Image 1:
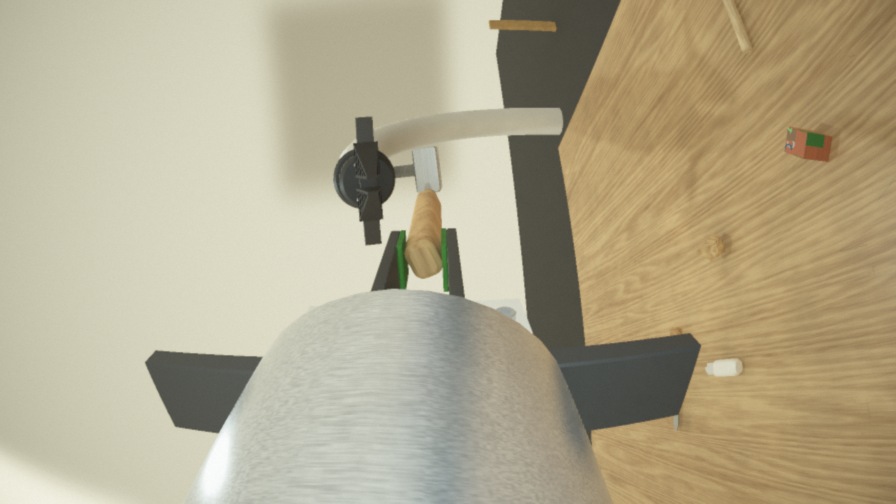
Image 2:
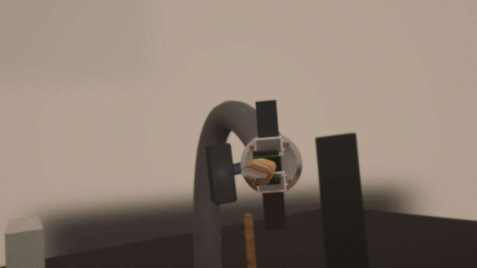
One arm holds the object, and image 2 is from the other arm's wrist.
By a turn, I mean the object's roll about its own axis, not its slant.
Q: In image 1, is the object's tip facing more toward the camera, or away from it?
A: Away
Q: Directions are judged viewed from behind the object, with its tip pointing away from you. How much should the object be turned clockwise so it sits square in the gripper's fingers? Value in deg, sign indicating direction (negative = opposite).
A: 22
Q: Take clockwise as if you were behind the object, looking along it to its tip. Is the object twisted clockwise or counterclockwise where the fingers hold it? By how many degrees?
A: Counterclockwise, 22°
